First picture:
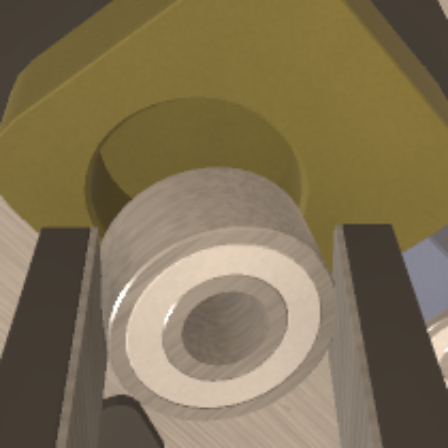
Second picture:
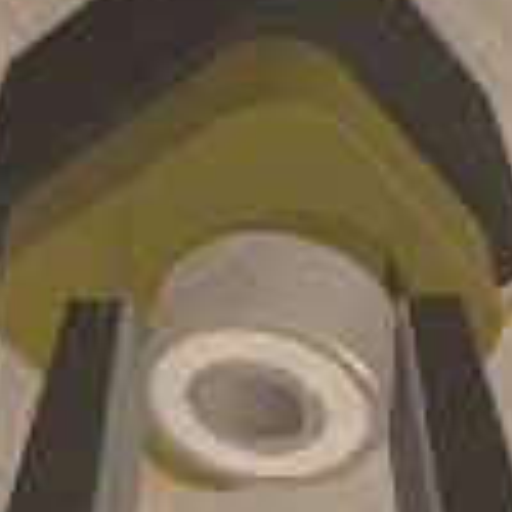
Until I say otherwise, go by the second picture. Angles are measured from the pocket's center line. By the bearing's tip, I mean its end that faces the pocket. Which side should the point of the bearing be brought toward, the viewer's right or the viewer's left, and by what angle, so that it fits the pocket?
The viewer's left, 11.2°

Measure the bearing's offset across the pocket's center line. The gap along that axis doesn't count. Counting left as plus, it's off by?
0.9 mm

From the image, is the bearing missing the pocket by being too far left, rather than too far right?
Yes

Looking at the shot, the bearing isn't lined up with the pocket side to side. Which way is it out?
Left

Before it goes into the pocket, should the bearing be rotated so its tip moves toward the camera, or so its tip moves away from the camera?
It should be rotated so its tip moves away from the camera.

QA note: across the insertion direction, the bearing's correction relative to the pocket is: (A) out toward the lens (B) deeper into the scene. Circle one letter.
B

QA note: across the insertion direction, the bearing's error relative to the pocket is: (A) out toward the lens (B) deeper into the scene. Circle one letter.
A
